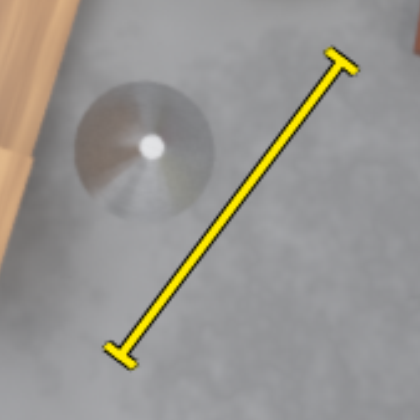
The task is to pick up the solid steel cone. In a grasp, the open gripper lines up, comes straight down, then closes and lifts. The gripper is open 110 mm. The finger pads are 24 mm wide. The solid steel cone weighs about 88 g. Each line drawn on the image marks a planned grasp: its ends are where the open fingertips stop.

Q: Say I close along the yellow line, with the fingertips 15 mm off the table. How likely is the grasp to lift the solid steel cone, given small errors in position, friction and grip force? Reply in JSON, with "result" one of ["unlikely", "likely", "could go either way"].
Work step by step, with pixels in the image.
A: Open fingertips: (120, 355) and (341, 61)
Way in: clear.
Between the pads: nothing. They close 10 mm to the side of it.
Answer: {"result": "unlikely"}
